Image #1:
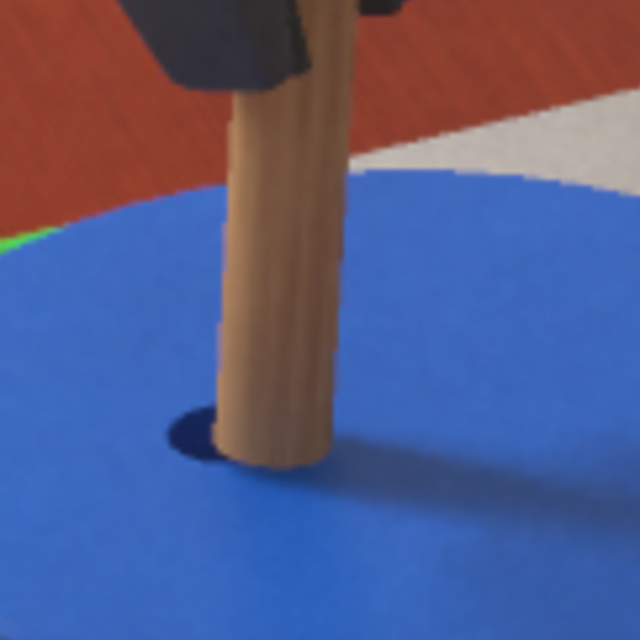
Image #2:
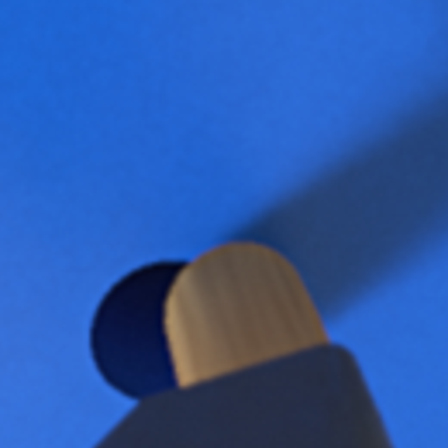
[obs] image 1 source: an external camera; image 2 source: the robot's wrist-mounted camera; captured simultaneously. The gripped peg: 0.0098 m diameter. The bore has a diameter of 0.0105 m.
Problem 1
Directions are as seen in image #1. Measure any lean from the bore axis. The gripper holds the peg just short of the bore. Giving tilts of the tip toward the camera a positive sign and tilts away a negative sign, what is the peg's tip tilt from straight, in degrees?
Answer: +5.6°
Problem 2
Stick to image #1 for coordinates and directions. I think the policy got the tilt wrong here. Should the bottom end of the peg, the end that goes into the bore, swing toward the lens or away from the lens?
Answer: away
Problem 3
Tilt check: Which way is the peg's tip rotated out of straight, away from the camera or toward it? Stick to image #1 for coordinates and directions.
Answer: The tip is rotated 5.6° toward the camera.
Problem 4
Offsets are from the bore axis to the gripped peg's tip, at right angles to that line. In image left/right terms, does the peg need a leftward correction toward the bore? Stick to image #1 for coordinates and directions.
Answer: Yes
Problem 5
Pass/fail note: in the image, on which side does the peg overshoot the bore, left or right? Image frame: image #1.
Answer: Right
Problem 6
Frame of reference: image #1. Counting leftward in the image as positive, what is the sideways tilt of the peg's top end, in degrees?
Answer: -4.3°
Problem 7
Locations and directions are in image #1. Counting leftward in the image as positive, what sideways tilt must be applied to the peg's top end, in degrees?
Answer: 4.3°
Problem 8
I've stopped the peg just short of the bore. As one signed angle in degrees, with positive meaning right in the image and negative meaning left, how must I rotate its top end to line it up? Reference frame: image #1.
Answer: -4.3°
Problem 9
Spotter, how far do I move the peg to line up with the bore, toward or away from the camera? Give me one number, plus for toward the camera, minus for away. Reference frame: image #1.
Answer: -3.4 mm
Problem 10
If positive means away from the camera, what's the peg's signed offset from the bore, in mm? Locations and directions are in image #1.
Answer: -3.4 mm
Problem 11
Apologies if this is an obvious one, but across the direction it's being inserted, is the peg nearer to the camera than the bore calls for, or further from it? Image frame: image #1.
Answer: nearer
